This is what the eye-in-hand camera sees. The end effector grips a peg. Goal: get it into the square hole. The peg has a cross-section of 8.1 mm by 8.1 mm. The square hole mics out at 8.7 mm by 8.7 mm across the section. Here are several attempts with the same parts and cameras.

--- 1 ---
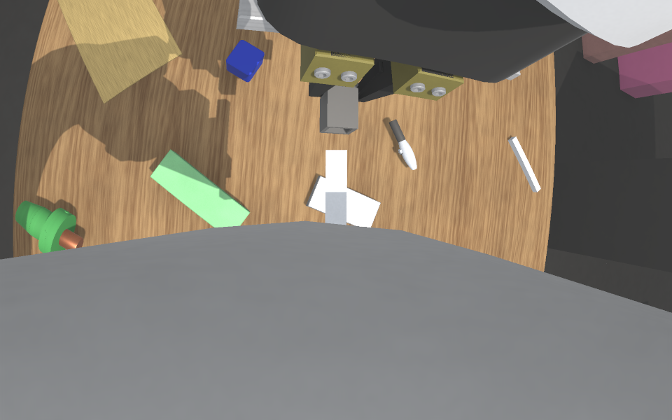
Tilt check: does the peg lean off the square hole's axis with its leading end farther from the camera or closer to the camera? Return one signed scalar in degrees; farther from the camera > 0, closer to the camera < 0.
0
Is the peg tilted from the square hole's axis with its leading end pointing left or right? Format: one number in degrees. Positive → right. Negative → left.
0
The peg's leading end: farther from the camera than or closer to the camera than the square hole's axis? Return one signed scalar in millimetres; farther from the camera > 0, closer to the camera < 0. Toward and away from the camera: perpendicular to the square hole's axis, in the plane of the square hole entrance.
-2.9
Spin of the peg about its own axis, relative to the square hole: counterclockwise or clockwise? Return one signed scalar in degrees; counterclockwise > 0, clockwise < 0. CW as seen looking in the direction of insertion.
+17
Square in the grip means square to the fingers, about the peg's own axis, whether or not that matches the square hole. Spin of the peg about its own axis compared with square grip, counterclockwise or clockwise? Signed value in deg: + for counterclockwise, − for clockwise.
0
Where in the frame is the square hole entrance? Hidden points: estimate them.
[338, 130]

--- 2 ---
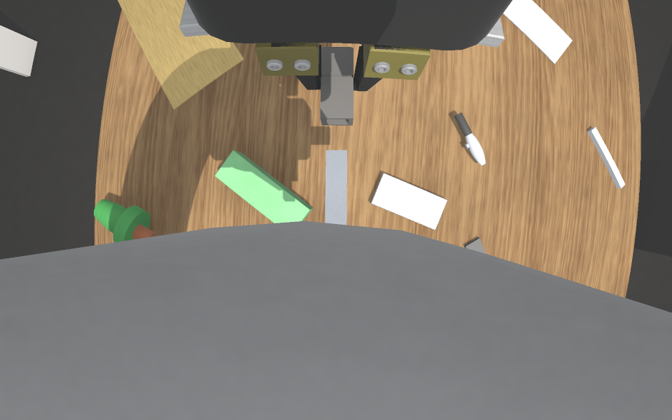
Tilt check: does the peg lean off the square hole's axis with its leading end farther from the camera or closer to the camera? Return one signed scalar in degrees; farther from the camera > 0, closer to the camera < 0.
0
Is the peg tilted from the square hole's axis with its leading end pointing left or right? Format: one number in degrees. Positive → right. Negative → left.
0
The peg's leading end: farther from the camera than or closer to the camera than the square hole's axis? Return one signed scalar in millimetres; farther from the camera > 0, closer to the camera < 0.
0.0
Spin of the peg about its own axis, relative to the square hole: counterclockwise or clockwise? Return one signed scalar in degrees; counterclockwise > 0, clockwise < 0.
0
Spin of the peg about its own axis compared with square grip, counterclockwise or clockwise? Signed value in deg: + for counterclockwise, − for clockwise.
0
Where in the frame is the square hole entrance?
[337, 122]

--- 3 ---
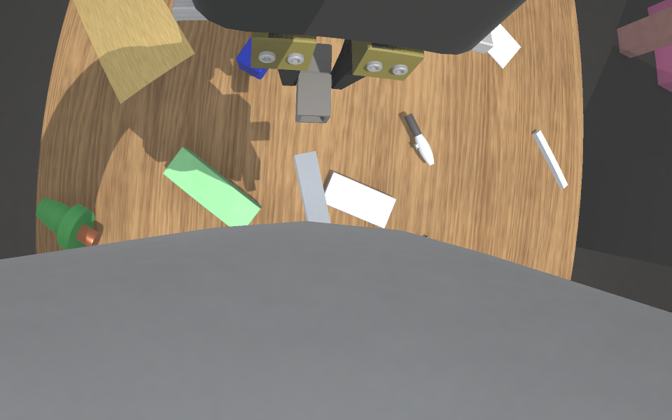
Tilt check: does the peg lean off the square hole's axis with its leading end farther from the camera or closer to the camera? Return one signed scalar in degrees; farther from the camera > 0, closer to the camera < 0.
-2
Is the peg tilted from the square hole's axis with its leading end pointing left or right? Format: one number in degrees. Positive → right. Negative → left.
-12
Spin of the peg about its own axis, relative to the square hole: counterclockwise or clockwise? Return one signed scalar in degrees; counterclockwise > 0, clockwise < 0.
0
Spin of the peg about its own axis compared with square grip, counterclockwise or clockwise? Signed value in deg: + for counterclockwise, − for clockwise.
-11
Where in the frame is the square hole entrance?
[312, 119]

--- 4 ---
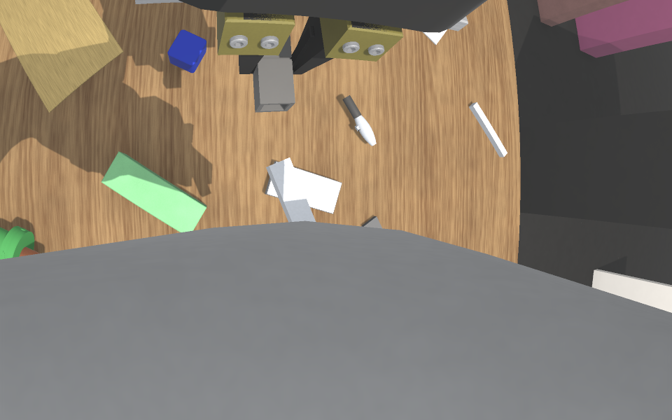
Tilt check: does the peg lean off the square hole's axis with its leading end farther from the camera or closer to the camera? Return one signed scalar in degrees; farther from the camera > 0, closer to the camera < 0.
-5
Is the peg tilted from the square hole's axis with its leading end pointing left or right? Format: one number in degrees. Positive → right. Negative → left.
-17
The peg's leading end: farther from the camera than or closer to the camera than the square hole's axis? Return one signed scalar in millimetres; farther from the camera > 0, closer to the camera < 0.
+2.4
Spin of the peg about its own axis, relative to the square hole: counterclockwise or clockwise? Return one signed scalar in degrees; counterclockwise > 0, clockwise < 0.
+2
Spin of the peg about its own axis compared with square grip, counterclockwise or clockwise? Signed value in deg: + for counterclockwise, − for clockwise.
-21
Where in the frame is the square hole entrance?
[274, 107]

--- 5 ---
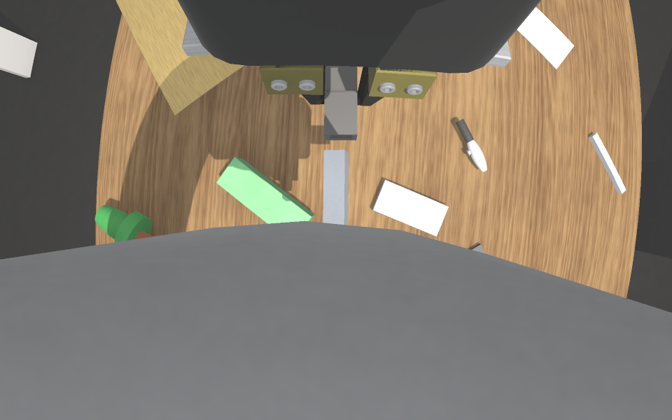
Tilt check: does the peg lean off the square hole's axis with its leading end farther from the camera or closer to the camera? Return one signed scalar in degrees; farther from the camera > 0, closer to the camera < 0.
0
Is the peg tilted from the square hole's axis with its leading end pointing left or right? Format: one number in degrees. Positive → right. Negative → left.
0
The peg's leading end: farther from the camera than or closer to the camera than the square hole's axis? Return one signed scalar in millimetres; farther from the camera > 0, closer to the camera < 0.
-0.3
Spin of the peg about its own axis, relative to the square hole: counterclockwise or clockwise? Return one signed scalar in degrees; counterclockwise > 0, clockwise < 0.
+11
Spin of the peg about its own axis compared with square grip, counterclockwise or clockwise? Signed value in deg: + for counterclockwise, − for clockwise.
+11
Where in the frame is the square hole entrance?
[340, 137]

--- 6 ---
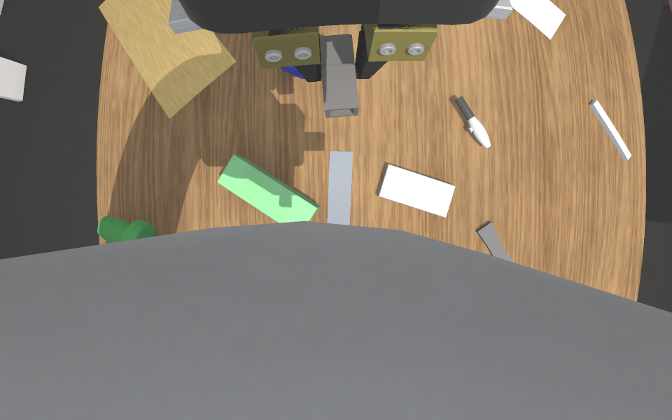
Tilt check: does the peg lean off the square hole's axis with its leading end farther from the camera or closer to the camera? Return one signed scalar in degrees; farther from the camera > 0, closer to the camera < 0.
-10
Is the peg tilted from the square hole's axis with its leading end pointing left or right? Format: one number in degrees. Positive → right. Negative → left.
+7
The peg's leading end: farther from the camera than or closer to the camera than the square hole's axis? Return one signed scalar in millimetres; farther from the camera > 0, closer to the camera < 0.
-3.3
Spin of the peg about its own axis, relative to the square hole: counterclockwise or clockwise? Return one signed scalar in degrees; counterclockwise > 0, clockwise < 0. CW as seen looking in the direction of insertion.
-1
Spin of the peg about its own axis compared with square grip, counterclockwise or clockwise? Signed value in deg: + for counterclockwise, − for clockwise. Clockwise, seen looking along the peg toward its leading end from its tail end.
0
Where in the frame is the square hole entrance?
[341, 112]

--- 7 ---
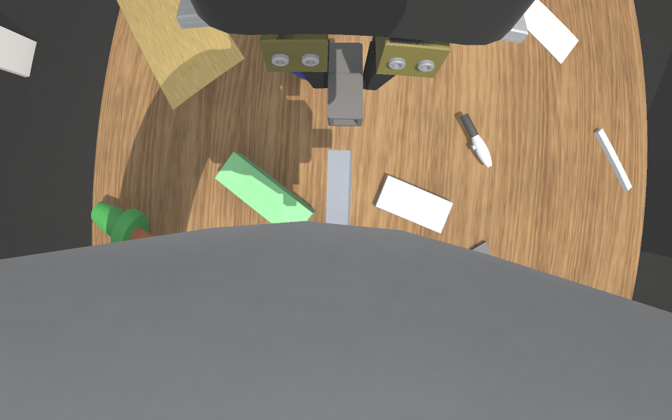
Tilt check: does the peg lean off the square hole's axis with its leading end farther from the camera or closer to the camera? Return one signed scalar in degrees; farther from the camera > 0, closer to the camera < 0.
-5
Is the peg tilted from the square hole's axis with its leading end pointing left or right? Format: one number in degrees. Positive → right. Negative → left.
+1
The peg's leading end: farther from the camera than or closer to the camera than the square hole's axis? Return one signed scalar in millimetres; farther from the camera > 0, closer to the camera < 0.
+3.6
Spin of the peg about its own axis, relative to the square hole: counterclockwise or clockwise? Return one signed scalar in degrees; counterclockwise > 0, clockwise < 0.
+7
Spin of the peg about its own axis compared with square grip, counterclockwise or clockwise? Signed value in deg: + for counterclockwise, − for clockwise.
+7
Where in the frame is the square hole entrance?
[345, 122]

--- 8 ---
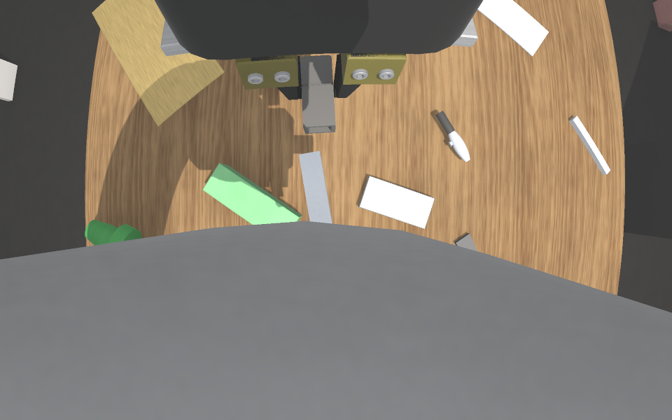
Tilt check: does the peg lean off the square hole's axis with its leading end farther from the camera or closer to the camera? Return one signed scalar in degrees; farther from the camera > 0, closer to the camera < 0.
+2
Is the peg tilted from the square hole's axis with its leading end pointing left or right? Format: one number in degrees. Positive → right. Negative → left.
-6
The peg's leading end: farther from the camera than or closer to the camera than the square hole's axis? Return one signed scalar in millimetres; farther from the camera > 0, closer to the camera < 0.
-0.7
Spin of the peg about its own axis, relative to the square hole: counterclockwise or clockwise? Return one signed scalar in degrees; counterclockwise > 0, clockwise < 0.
+2
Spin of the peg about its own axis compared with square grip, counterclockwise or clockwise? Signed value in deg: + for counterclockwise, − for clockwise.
0
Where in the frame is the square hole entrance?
[319, 129]
